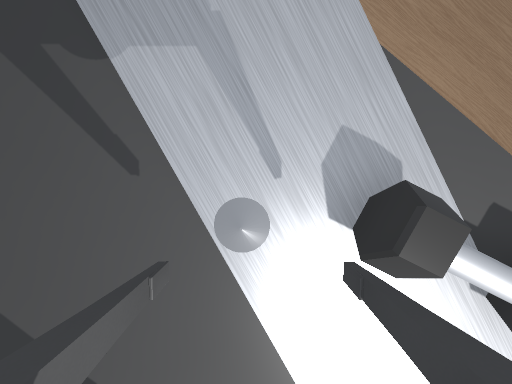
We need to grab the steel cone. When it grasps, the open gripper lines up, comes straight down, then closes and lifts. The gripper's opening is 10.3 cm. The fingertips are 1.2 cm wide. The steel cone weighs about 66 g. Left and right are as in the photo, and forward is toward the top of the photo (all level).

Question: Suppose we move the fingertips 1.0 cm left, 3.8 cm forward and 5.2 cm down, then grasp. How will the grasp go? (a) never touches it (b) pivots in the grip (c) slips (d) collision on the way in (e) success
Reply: a

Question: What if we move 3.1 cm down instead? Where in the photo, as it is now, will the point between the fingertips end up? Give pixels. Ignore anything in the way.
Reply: (256, 251)

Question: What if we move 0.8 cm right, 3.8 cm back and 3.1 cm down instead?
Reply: (266, 300)

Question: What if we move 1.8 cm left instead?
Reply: (226, 270)

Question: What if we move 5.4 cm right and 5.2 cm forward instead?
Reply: (349, 183)
